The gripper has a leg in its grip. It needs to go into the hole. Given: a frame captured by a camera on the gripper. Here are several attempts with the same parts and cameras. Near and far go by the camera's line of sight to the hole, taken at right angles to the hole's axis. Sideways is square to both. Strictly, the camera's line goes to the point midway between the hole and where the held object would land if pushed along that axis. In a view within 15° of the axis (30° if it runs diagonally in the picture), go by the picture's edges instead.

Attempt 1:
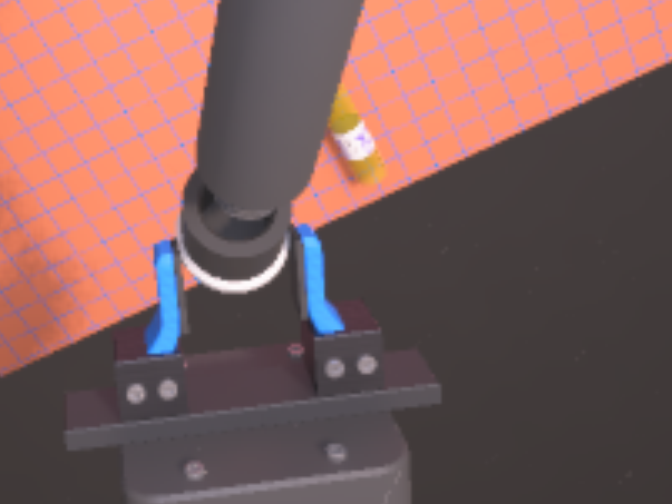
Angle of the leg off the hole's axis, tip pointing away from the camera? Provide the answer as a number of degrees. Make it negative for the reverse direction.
-3
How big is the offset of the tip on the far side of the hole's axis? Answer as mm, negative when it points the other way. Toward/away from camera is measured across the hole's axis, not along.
2.1
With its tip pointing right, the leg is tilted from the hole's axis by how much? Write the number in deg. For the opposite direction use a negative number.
-1

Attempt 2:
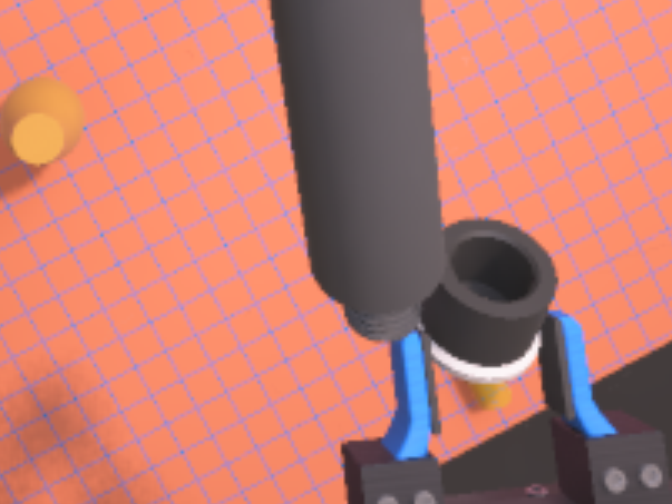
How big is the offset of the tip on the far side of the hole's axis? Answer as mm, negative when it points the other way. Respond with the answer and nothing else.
-22.5
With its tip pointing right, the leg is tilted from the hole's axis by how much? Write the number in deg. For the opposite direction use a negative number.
11

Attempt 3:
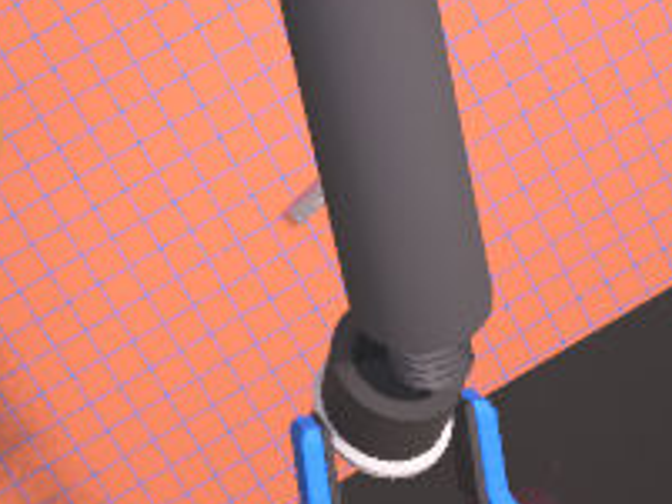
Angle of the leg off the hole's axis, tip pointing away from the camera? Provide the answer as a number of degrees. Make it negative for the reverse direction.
-4
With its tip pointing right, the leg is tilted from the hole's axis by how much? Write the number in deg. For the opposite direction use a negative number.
20

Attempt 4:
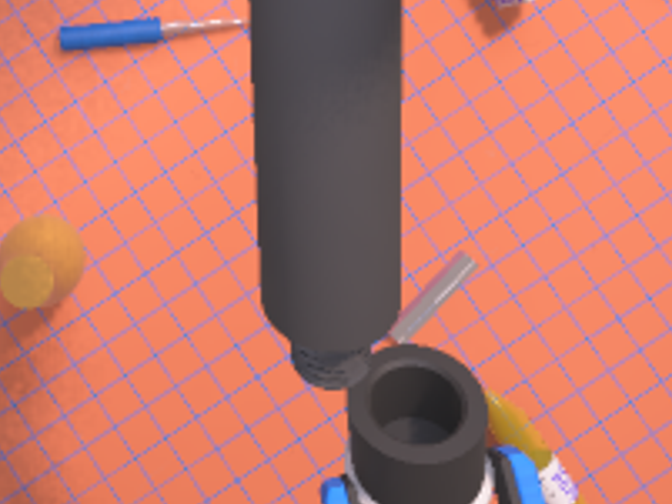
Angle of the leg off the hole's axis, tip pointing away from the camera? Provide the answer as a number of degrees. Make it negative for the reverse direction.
-1
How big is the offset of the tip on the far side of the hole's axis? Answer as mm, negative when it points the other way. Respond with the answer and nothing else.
6.0
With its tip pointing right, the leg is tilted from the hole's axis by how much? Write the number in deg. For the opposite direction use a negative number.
-3

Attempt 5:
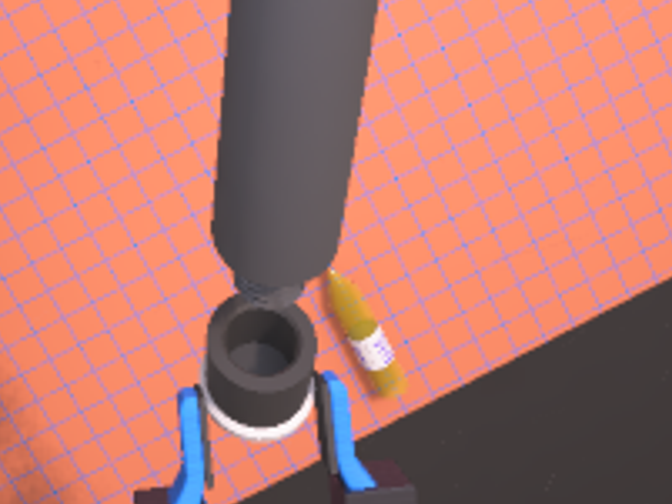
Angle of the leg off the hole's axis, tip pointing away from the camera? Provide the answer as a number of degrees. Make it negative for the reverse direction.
0
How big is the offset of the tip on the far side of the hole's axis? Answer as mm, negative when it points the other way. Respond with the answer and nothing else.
0.0
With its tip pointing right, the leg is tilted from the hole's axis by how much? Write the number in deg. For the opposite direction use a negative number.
0

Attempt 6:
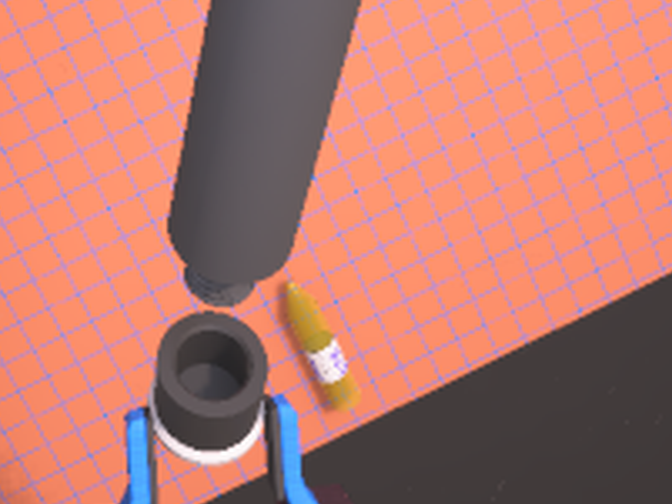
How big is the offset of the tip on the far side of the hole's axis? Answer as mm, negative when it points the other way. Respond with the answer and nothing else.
5.7
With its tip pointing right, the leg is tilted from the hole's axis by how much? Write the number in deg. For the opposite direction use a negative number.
-3
